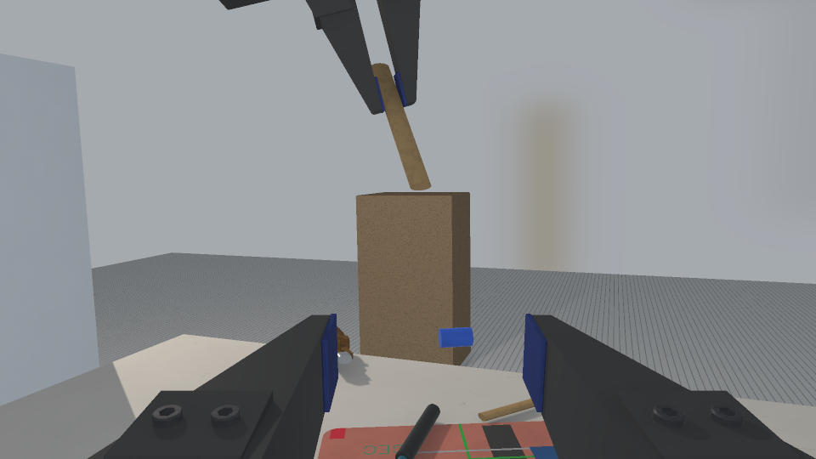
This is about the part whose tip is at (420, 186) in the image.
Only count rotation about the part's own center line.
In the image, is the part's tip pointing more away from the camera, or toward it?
toward
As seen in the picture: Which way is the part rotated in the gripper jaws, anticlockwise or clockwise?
clockwise
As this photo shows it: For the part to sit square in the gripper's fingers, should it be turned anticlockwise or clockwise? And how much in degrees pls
anticlockwise, 21 deg
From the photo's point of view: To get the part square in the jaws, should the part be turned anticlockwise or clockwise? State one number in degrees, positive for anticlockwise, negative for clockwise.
+21
